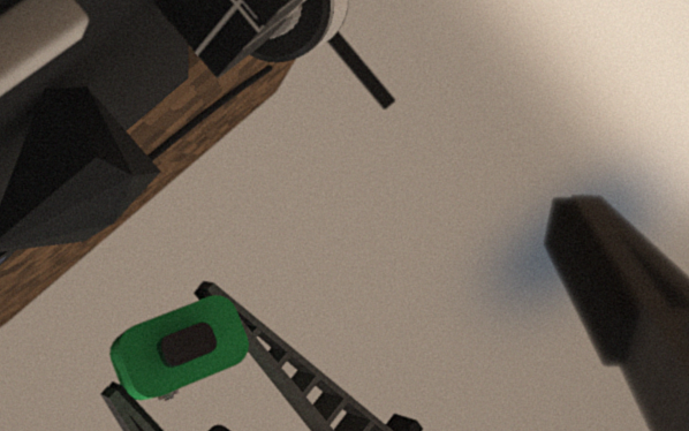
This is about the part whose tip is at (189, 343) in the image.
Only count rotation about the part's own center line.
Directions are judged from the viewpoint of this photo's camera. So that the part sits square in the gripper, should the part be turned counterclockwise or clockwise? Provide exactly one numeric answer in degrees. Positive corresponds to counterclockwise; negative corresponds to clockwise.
26

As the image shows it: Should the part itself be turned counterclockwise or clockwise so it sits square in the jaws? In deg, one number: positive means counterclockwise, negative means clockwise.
26

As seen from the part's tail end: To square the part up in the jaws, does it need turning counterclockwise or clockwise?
Clockwise
